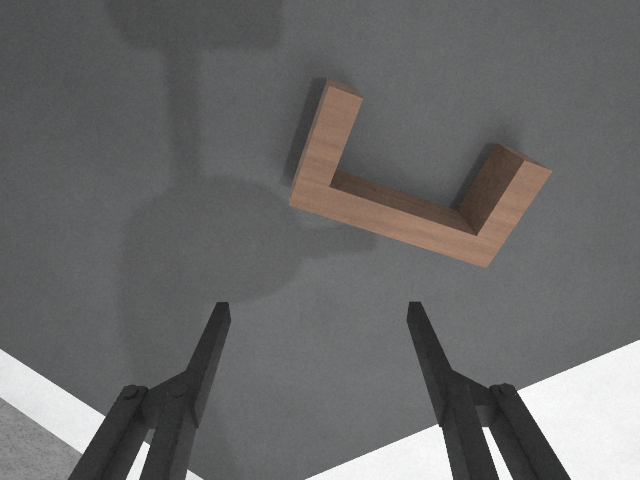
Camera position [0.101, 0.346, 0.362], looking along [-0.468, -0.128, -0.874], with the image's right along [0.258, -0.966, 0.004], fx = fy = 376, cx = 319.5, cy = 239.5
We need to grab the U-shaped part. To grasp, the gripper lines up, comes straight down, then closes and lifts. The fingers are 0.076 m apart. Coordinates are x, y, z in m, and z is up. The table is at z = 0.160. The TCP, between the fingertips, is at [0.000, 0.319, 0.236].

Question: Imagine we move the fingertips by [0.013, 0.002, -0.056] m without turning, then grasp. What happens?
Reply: A finger hits the U-shaped part on the way in.
